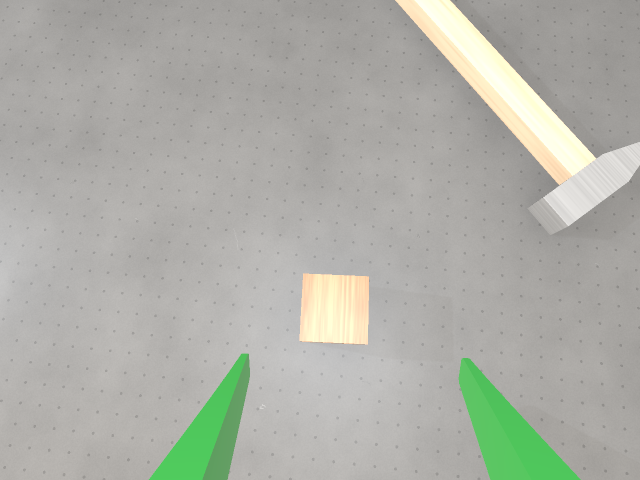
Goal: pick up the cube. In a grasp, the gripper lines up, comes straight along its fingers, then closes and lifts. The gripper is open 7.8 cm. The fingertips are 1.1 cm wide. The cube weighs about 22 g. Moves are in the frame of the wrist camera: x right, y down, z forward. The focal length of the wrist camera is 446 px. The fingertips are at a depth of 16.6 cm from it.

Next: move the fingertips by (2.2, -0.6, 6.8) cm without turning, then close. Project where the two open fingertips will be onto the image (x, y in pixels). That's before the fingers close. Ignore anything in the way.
(311, 316) and (460, 319)

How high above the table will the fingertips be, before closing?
1.9 cm

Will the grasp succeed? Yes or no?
No

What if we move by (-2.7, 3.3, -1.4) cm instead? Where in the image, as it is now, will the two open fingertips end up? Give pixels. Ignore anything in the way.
(165, 470) and (394, 477)

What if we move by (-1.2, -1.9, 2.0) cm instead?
(227, 305) and (414, 308)

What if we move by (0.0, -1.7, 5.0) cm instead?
(265, 299) and (427, 302)

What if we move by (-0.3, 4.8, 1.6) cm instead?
(248, 469) and (440, 474)

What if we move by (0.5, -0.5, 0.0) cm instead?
(263, 351) and (473, 355)

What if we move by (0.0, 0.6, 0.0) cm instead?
(249, 379) and (459, 383)
